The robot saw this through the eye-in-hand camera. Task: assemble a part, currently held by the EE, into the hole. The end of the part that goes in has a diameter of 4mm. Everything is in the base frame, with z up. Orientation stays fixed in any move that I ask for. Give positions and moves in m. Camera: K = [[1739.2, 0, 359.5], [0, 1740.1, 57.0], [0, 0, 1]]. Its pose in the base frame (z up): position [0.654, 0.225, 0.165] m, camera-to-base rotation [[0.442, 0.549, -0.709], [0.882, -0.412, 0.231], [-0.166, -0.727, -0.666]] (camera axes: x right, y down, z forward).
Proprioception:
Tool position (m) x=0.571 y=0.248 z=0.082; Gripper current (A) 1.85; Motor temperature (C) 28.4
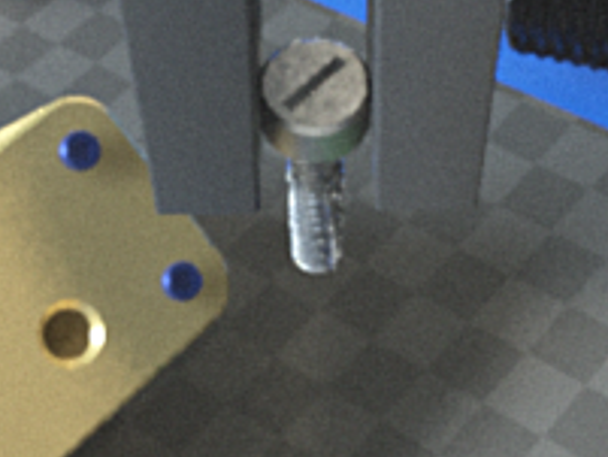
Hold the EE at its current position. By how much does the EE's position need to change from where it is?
x=0.000 y=0.000 z=0.000

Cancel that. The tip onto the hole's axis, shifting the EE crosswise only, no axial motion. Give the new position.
x=0.573 y=0.241 z=0.082
